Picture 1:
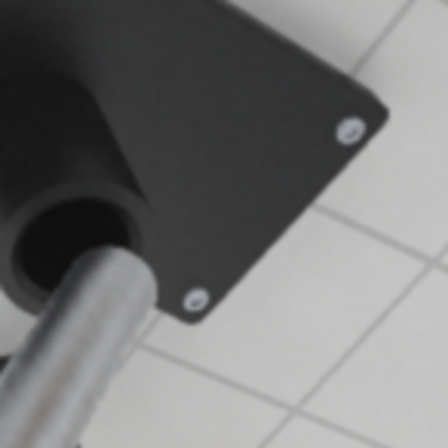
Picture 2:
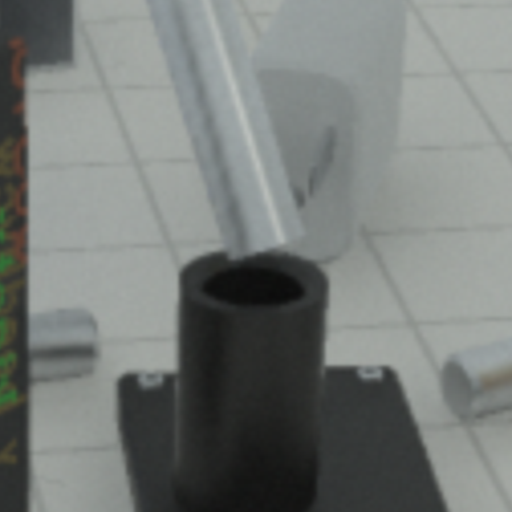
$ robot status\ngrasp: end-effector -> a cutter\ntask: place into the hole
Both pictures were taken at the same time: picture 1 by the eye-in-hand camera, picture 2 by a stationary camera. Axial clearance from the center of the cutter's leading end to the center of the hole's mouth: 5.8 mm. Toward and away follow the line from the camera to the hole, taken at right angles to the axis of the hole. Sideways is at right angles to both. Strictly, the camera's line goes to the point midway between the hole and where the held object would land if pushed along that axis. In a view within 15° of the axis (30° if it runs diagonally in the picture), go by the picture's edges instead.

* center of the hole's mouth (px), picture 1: (76, 254)
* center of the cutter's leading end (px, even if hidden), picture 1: (115, 281)
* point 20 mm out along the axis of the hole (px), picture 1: (108, 339)
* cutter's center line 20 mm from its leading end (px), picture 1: (63, 366)
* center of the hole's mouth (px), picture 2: (253, 280)
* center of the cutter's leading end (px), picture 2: (269, 255)
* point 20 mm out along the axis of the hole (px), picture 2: (259, 151)
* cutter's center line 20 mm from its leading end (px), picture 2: (226, 119)
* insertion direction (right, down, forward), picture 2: [-0.03, 0.79, 0.61]
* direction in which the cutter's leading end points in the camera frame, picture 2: [0.31, 0.92, 0.25]
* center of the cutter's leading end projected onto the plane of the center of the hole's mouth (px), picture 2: (267, 292)
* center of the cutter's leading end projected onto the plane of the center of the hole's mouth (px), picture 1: (105, 258)

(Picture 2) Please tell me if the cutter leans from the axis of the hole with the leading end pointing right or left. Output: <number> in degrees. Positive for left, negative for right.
-20

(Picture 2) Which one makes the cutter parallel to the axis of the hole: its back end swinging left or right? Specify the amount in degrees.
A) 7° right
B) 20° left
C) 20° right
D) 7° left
C

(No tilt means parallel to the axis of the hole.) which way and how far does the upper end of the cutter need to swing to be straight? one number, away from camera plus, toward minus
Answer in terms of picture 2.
-22°

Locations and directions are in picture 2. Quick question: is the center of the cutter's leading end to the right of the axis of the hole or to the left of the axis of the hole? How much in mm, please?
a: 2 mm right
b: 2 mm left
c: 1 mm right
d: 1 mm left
a

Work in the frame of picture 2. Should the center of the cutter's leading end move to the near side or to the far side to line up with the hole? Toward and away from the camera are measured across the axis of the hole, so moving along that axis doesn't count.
far side

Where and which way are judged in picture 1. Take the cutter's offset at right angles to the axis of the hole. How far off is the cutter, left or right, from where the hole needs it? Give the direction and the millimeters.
3 mm right

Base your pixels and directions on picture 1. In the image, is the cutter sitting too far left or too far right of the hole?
Right
